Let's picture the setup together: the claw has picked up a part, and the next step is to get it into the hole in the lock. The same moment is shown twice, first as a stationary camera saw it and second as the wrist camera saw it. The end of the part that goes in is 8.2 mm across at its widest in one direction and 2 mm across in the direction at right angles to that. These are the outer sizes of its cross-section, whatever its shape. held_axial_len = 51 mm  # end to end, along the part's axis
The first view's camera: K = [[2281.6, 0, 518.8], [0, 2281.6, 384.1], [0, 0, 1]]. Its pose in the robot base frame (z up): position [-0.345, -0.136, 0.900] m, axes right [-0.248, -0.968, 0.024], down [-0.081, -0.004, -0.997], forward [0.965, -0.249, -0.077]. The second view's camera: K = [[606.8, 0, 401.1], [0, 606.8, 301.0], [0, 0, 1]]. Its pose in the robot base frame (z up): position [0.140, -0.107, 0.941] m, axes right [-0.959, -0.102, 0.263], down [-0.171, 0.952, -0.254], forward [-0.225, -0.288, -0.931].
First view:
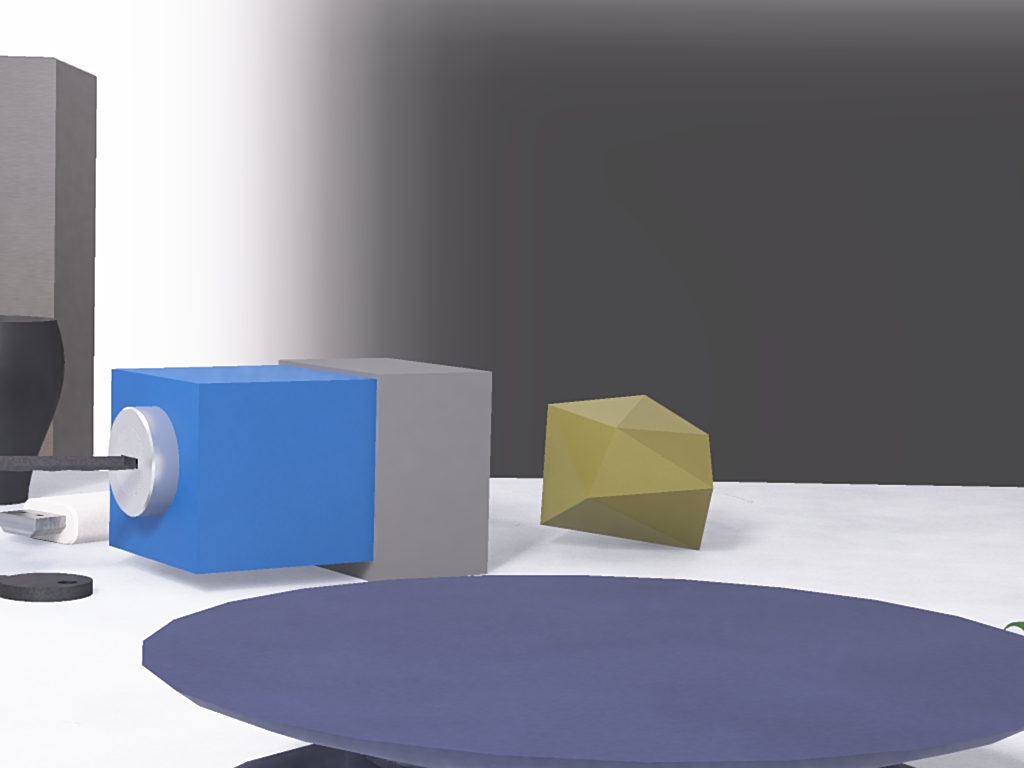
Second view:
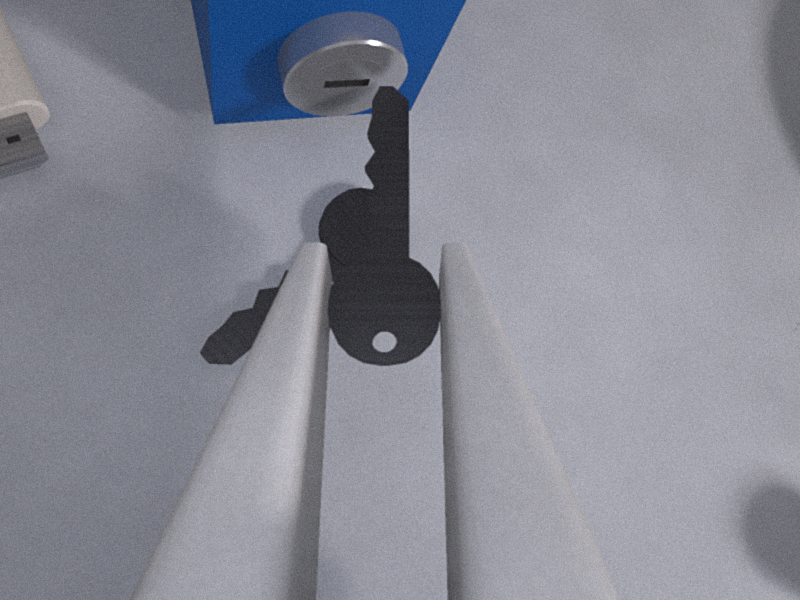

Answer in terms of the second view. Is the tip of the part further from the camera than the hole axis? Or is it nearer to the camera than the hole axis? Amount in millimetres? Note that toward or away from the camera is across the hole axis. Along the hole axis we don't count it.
2.0 mm further
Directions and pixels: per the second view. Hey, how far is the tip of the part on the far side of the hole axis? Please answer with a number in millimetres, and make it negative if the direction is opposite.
+2.0
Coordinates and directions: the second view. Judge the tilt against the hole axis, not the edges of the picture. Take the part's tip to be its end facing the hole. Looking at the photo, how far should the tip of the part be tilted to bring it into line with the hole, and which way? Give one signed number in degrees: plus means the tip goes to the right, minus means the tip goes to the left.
-13°
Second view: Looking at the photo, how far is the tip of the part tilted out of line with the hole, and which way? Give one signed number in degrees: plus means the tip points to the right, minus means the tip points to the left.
13°
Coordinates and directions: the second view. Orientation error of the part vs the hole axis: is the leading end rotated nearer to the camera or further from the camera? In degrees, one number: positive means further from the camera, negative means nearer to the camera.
+5
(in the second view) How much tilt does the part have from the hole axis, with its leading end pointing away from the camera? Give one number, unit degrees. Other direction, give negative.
+5
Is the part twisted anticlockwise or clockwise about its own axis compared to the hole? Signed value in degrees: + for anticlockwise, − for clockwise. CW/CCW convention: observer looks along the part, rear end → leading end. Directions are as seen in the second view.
+15
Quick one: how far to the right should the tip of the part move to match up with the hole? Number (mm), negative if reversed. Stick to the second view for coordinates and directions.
-6.7
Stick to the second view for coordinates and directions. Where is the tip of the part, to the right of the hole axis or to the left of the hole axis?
Right
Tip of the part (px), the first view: (134, 463)
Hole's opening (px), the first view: (129, 461)
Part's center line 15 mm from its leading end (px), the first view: (61, 463)
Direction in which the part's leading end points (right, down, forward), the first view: [0.94, 0.01, 0.35]
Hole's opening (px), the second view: (346, 83)
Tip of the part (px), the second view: (386, 89)
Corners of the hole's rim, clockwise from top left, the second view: (325, 80), (370, 78), (367, 85), (323, 88)
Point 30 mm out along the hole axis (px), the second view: (383, 237)
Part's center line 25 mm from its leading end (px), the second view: (385, 215)
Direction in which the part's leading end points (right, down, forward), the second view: [0.00, -0.96, 0.27]
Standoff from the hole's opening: 2.0 mm
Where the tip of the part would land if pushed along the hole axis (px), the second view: (384, 79)
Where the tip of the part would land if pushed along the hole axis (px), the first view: (143, 463)
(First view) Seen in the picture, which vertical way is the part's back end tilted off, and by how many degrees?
Up, 2°
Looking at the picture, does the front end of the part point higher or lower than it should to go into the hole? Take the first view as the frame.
lower
